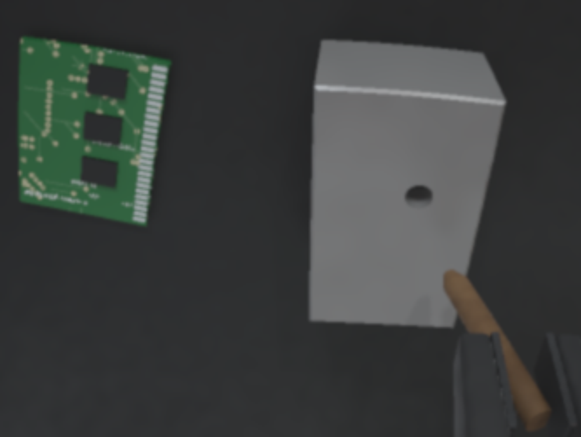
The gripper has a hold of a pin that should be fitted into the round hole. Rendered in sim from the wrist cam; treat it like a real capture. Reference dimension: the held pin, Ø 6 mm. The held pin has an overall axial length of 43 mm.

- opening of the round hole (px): (419, 197)
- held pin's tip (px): (449, 274)
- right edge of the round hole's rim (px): (432, 194)
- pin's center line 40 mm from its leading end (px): (532, 408)
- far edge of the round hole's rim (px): (420, 208)

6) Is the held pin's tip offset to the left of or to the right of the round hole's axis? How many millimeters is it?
right, 4.2 mm

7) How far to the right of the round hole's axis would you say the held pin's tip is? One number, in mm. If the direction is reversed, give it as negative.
4.2

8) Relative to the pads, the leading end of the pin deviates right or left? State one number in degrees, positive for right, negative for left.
-18

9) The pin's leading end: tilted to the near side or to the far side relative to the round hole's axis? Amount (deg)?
near side, 4 deg

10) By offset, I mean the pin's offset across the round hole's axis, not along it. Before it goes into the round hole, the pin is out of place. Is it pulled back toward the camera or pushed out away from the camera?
Pushed out

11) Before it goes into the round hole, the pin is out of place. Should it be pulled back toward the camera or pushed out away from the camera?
Pulled back

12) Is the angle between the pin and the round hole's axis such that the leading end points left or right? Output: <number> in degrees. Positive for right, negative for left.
-18

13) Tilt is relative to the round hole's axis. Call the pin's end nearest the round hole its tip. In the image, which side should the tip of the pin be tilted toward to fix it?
Right
